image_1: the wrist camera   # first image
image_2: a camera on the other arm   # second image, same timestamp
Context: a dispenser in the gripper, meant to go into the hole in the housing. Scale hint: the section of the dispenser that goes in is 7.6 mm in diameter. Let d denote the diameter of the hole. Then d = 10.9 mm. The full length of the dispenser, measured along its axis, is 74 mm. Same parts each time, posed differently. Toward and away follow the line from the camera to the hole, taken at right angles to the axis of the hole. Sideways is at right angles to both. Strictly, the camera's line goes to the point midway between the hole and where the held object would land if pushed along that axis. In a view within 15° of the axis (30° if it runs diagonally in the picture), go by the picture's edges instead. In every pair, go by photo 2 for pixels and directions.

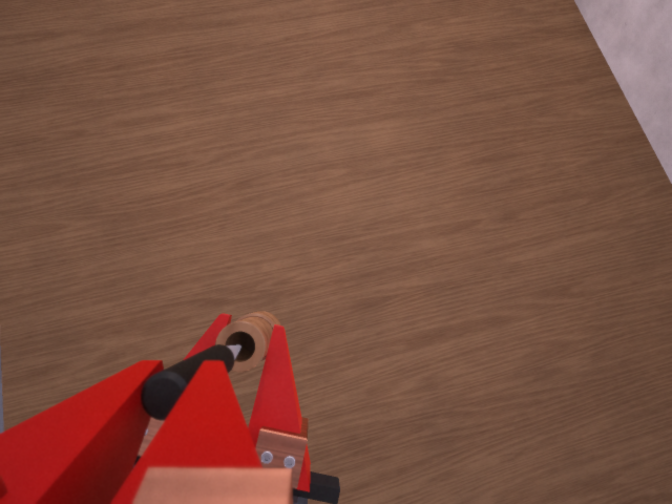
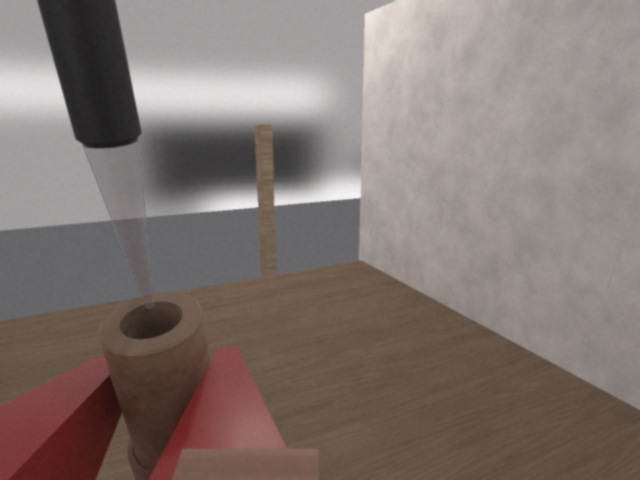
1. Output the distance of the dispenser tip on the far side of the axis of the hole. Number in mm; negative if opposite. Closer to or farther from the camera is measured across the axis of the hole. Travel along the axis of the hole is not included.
+0.1
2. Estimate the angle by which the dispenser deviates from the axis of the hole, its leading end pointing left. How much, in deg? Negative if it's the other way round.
0
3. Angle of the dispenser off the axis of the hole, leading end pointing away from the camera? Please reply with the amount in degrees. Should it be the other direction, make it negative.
0
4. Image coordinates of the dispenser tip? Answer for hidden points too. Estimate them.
(149, 306)
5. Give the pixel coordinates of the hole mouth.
(151, 319)
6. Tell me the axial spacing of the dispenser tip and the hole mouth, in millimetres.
2.8 mm

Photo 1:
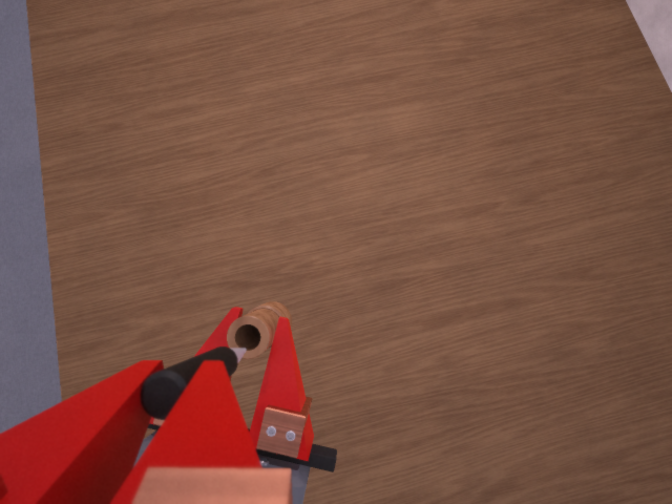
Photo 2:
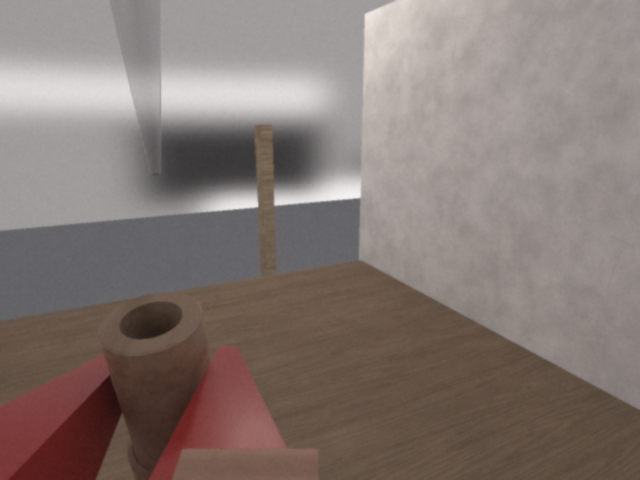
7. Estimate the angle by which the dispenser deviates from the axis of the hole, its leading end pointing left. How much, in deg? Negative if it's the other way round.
+4
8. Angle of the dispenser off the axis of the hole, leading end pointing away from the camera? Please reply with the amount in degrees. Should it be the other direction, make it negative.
-4
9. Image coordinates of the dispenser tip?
(155, 174)
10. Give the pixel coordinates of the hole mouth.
(151, 319)
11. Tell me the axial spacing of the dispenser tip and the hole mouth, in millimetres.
27.2 mm

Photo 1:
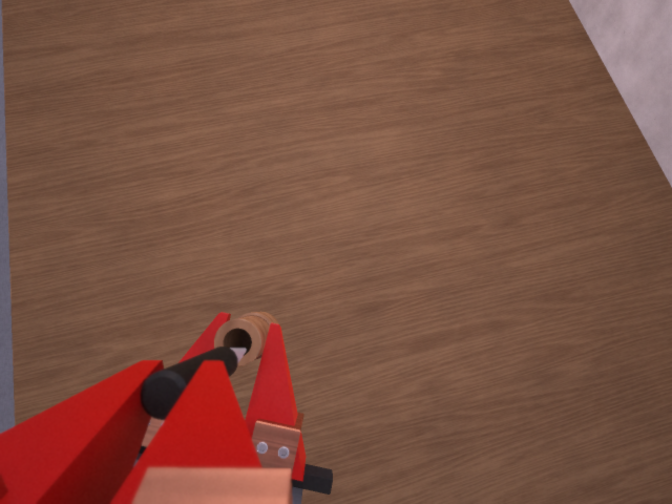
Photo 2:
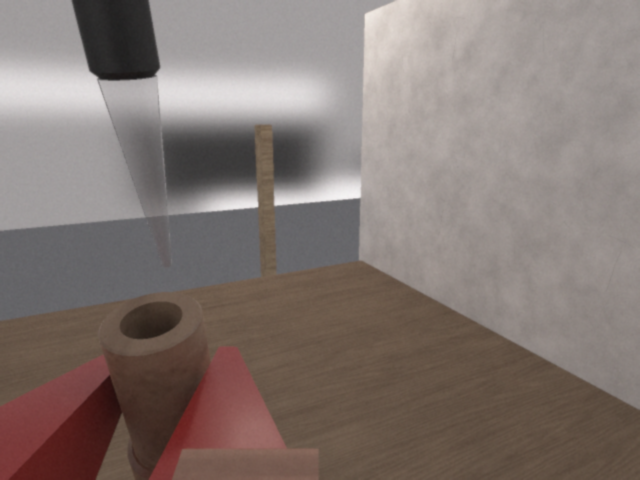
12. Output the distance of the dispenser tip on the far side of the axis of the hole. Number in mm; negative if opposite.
-2.5
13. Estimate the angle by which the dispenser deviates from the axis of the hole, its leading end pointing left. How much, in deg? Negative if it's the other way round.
-1
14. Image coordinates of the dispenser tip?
(167, 265)
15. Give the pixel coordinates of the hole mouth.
(151, 319)
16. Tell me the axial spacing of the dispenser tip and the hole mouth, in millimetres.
11.8 mm

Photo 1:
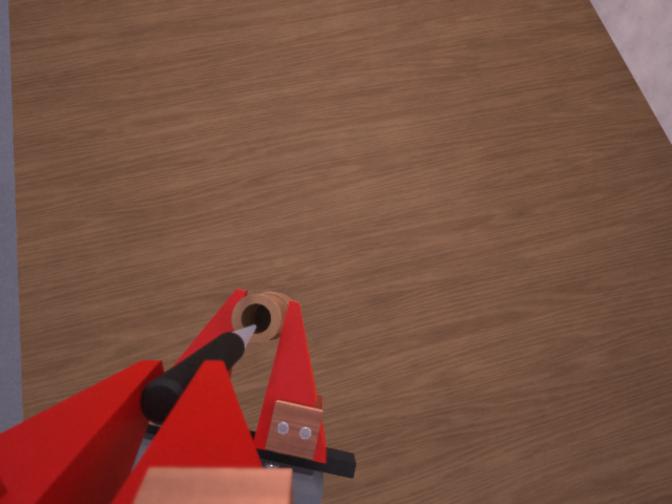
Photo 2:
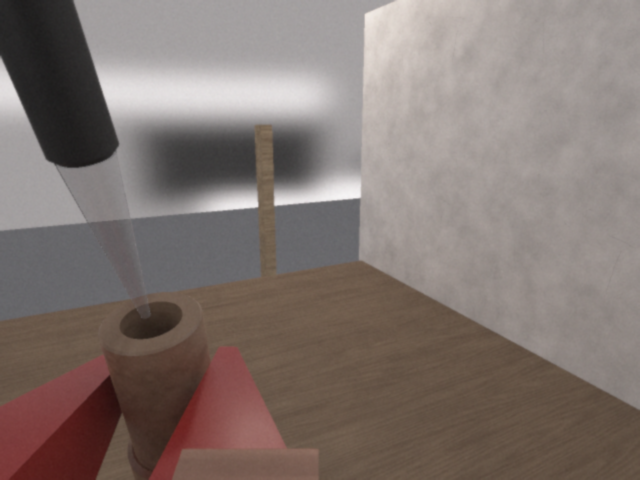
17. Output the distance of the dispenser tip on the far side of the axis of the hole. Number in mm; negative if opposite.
-2.6
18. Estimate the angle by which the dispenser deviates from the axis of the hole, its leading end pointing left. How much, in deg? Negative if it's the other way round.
-5
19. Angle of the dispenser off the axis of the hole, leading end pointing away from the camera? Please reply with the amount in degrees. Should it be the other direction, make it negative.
+6
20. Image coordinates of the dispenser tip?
(145, 315)
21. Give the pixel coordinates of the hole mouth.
(151, 319)
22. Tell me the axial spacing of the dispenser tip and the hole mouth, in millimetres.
3.0 mm

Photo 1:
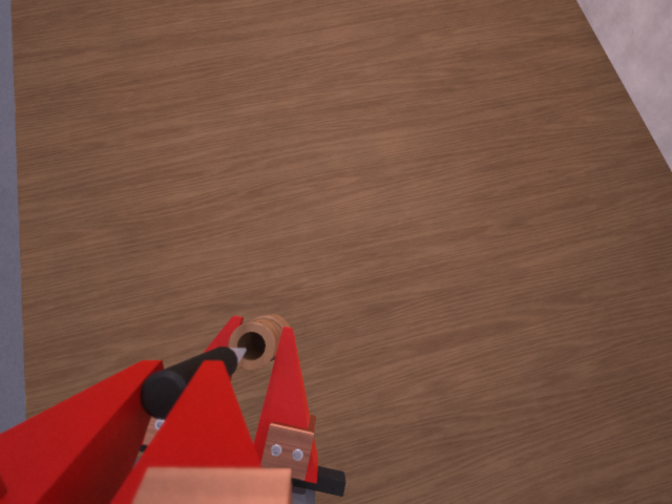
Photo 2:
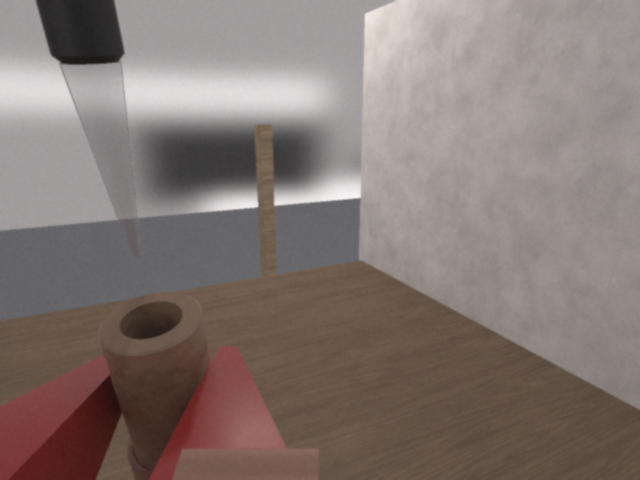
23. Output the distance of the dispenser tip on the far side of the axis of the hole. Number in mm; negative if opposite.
0.0
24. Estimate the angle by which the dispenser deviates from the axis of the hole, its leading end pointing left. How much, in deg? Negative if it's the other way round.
0
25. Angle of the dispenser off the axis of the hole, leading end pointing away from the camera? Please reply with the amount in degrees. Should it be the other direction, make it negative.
0
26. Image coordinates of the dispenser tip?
(136, 254)
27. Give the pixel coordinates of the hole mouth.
(151, 319)
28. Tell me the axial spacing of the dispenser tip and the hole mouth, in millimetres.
13.6 mm
